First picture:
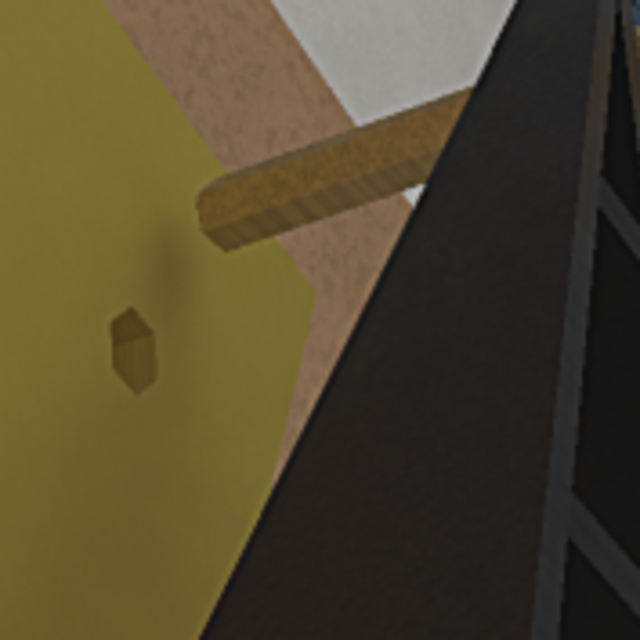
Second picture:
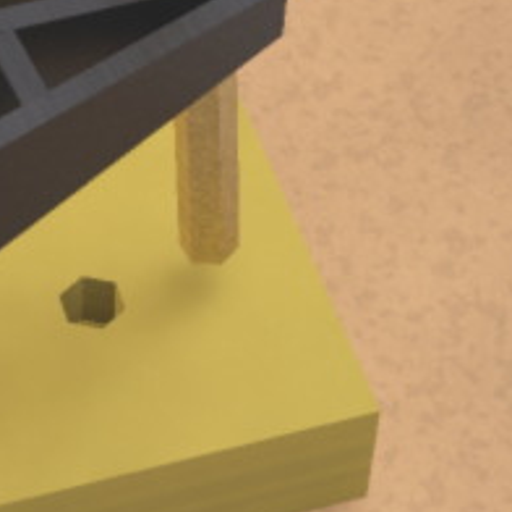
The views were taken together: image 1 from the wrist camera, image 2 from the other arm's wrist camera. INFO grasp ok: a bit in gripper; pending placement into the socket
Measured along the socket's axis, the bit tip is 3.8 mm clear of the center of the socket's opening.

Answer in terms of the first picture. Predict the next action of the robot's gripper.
Swing the bit's tail end 2.3° down in the image and 4.9° farther from the camera, pivoting on its tip. Roll it 7.0° clockwise, as seen from its tail end. Shift the bit 0.0072 m down in the image and 0.0080 m closer to the camera. Then push it straight in.
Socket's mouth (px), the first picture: (134, 350)
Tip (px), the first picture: (215, 216)
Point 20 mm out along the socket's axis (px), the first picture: (393, 278)
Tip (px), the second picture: (209, 246)
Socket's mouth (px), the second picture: (92, 302)
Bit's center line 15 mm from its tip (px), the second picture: (205, 125)
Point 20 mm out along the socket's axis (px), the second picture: (94, 154)
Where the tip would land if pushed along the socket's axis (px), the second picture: (207, 273)
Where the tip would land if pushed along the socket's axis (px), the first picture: (170, 230)

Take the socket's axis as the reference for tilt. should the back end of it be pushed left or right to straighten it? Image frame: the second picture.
right

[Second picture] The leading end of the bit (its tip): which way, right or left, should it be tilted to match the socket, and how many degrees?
Left, 3.7°
